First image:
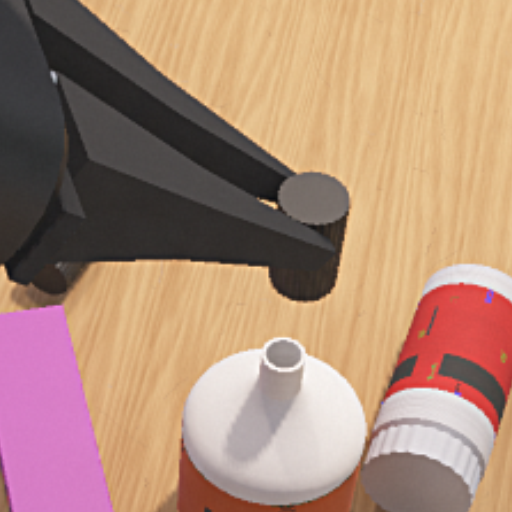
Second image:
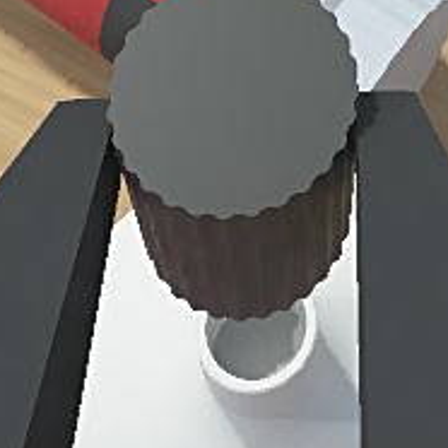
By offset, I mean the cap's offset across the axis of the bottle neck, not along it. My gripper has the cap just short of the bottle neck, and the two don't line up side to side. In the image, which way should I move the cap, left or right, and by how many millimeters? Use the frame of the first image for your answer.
Left, 2.2 mm
